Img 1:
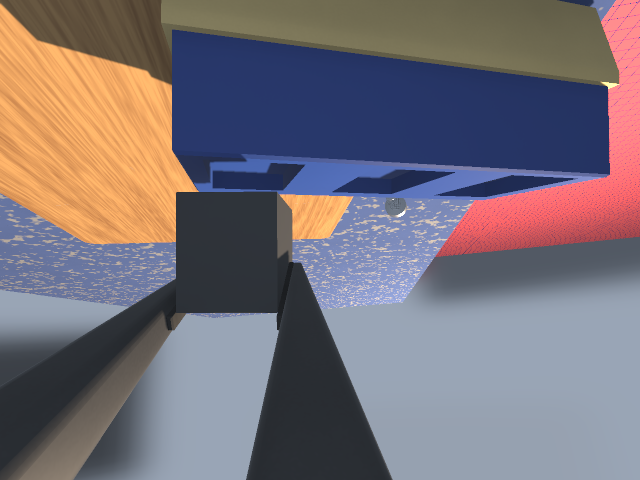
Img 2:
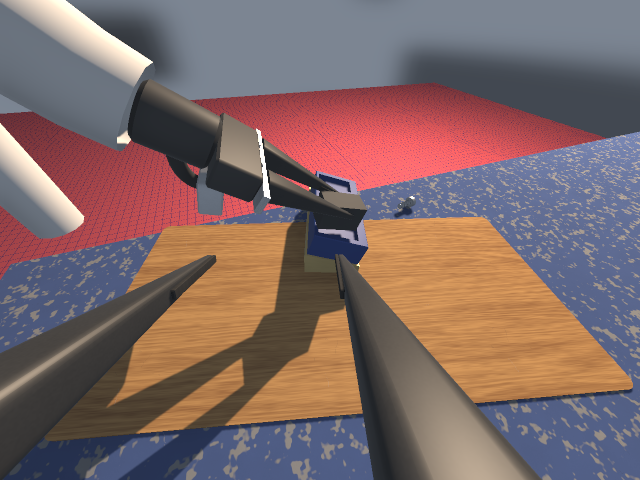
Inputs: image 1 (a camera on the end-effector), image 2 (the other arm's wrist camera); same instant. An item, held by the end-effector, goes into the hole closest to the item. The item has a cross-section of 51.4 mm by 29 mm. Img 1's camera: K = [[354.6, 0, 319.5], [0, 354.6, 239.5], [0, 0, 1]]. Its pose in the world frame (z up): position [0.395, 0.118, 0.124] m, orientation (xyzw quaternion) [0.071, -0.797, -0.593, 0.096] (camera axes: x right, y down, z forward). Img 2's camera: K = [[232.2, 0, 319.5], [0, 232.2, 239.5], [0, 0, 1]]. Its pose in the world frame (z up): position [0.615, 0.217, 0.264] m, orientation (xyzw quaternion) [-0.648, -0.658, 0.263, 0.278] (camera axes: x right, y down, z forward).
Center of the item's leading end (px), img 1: (245, 202)
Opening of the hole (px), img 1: (251, 178)
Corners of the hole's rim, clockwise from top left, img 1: (202, 159), (305, 164), (282, 190), (212, 188)
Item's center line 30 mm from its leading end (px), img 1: (245, 286)
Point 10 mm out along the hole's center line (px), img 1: (251, 204)
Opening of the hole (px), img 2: (338, 228)
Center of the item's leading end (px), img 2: (334, 221)
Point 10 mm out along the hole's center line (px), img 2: (341, 222)
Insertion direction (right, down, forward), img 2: [-0.29, 0.68, 0.68]
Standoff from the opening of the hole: 10.7 mm
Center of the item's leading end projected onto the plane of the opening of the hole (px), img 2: (331, 227)
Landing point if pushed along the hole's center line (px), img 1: (245, 173)
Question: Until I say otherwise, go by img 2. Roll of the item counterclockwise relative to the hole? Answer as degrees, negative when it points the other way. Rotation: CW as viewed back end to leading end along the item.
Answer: 14
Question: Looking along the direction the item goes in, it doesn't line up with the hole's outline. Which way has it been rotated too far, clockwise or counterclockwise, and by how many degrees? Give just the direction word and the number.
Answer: counterclockwise 14
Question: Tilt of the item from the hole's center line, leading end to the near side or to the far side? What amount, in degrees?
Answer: 0°
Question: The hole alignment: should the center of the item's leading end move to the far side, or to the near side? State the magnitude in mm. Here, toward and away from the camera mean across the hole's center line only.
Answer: Far side, 5.5 mm
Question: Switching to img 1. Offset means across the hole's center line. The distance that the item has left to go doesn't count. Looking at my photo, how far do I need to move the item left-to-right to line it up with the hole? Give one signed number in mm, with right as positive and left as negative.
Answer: +2.1 mm
